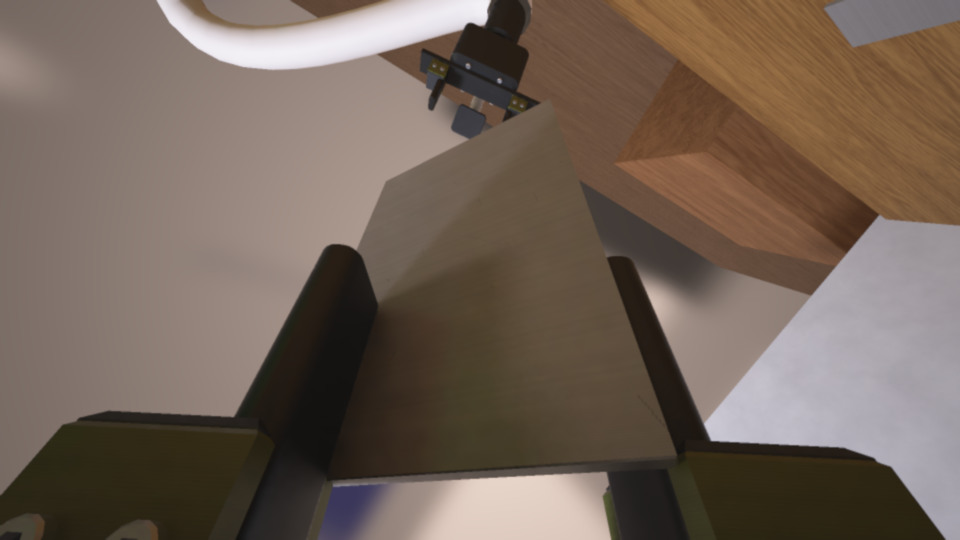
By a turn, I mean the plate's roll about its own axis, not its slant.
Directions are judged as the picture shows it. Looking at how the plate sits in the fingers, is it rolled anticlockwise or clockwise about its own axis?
anticlockwise
